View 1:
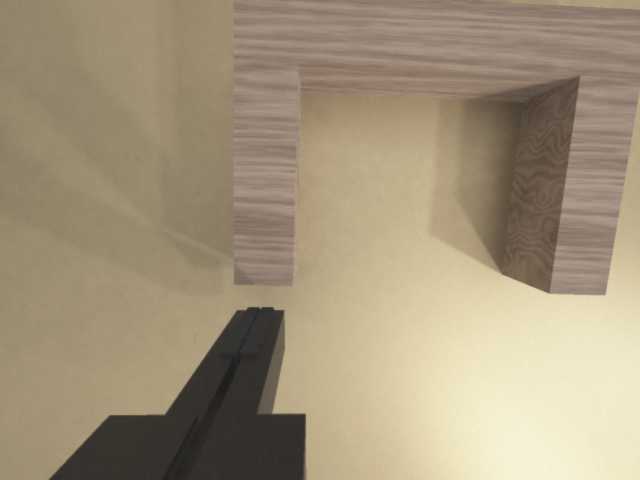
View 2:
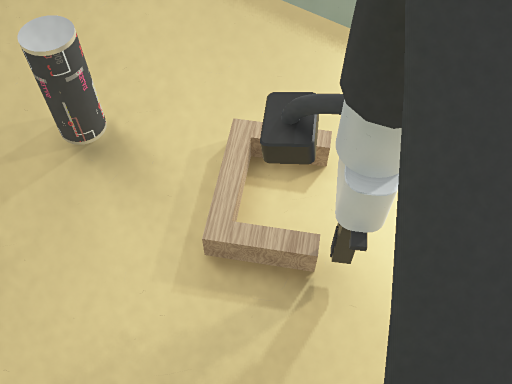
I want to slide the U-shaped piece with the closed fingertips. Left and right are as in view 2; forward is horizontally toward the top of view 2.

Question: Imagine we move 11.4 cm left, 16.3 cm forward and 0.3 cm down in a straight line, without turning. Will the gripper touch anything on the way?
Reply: Yes
